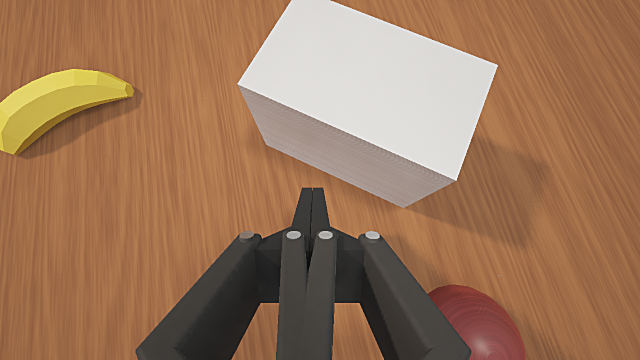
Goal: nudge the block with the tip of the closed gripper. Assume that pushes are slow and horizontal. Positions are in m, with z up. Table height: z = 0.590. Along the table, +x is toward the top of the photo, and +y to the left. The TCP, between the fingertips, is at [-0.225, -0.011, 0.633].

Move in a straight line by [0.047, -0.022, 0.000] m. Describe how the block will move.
It slides along with almost no turn.

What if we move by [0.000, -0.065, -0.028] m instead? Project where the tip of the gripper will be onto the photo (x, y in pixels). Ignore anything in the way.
[422, 215]

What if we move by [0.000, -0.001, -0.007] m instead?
[314, 210]

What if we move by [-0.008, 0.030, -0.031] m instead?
[263, 230]

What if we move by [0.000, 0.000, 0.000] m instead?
[312, 207]

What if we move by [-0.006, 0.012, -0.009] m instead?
[289, 221]

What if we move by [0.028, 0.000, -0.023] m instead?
[313, 167]

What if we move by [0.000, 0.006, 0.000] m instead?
[301, 207]

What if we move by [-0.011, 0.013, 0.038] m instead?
[274, 220]
